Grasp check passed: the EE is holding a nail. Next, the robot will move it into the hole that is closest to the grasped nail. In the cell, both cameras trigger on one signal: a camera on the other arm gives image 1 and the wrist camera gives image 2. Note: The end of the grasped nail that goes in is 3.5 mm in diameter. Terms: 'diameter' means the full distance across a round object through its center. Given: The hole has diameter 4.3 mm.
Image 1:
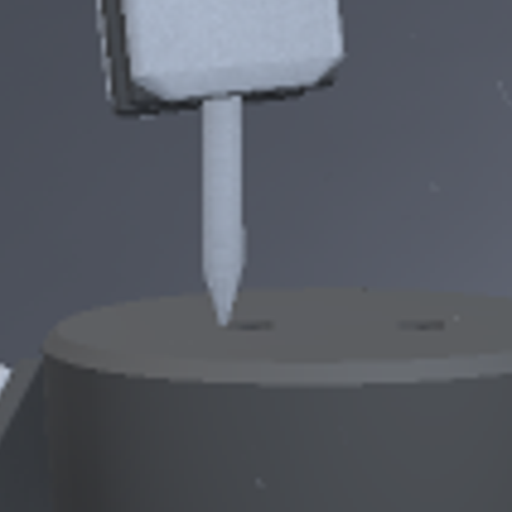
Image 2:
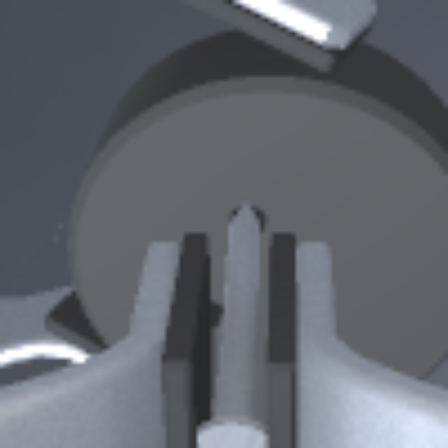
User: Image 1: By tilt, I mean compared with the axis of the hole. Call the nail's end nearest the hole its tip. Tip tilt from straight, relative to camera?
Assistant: 3° toward the camera.
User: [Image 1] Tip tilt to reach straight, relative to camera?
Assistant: 3° away from the camera.
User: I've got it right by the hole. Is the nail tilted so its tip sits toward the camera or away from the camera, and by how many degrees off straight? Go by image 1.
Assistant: Tip toward the camera, 3°
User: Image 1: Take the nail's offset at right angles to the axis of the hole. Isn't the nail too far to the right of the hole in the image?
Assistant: No
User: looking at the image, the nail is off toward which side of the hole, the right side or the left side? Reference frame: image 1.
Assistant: the left side
